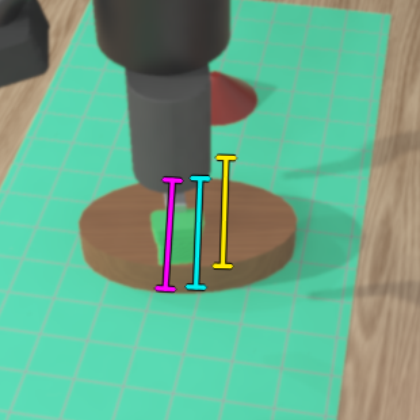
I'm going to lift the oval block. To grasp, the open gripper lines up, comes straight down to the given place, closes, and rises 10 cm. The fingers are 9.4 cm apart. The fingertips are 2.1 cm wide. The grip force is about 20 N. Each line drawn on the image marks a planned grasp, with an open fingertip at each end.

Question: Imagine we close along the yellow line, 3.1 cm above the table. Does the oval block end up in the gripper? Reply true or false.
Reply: false
